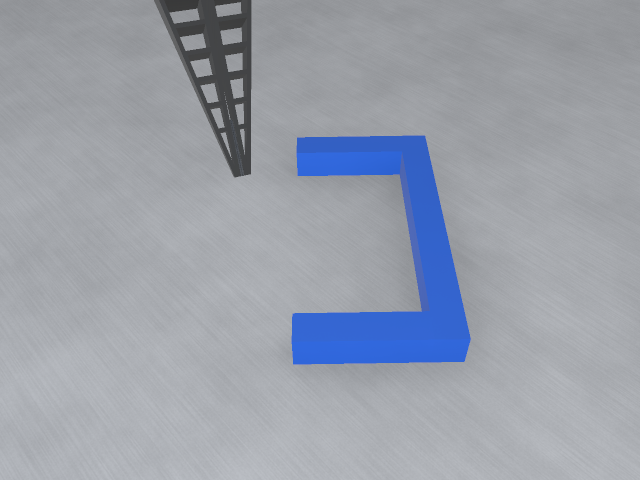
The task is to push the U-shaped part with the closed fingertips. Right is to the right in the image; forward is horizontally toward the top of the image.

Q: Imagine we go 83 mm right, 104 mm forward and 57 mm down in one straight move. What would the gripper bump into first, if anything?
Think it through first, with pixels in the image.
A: Path of the gripper's tip: (242, 175) to (383, 143)
Height above the table: 47 mm to -10 mm
After 74 mm, a finger hits the U-shaped part at (331, 152).
Answer: The U-shaped part
